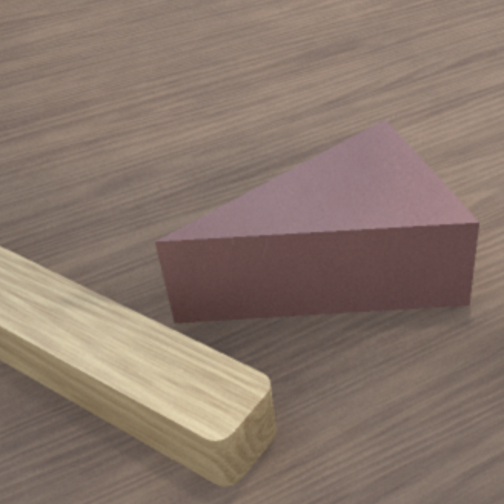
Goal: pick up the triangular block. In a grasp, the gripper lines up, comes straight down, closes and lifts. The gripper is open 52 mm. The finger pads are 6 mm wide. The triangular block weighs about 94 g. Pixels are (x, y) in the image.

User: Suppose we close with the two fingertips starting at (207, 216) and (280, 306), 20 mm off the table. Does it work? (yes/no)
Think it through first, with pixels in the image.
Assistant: Way in: clear.
The fingers overlap it by 15 mm from their tips.
Width at the pads: 19 mm
Once gripped, the pads press on it about 20° from head-on.
Weight: about 94 g
Center of mass: (344, 232), 36 mm horizontally from the middle of where it's gripped
The pads can hold that.
Answer: yes
